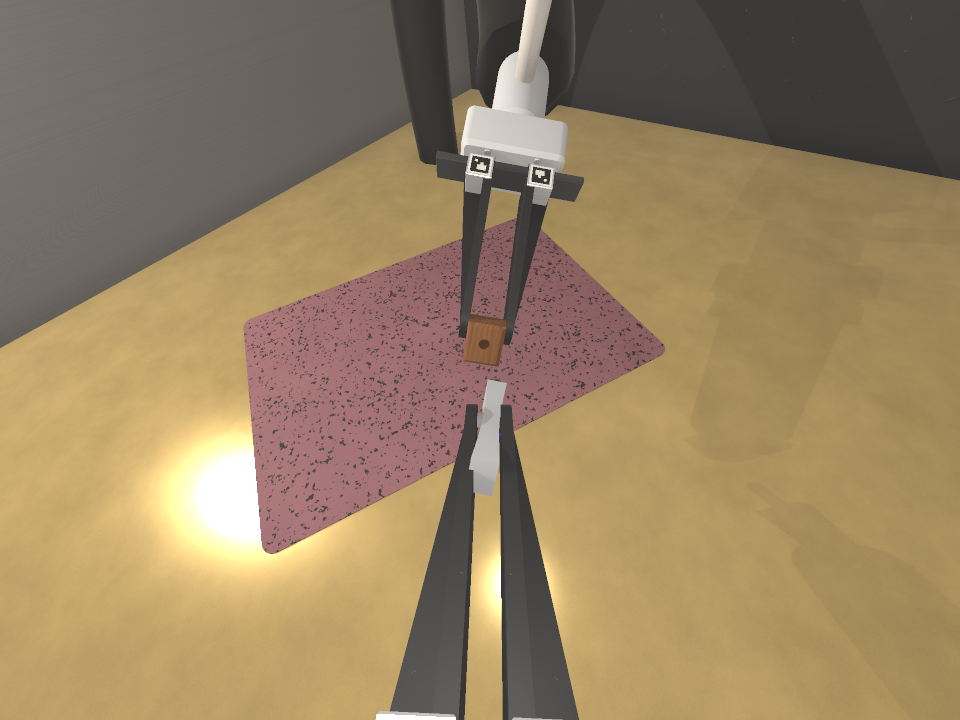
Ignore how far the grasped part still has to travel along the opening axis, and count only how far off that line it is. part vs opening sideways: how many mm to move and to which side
7.6 mm, left

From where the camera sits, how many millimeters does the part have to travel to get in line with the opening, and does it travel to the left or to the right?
7.6 mm, to the left

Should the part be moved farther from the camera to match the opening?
No

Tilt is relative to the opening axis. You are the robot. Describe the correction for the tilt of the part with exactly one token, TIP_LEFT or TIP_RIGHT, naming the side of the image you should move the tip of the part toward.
TIP_LEFT

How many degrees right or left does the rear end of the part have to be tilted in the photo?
5° right.

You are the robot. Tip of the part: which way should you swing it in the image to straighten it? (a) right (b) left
b
